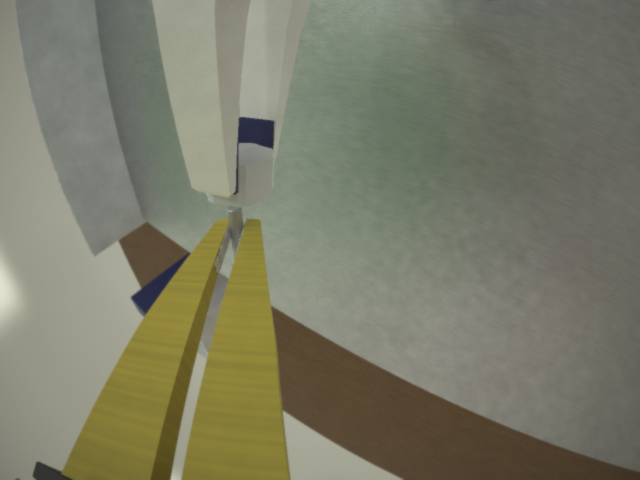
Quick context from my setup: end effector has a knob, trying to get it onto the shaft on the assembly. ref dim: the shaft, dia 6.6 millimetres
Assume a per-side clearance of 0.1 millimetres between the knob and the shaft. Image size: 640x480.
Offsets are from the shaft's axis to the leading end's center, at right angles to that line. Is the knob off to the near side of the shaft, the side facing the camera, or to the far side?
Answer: near

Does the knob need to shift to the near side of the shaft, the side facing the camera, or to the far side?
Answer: far

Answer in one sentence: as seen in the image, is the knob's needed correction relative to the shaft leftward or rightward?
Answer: Its needed correction is leftward.

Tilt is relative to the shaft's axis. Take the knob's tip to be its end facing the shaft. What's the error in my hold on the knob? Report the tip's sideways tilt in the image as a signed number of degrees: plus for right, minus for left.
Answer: -5°

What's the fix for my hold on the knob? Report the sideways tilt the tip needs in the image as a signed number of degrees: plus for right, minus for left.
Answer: 5°

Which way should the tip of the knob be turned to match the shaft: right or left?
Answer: Right
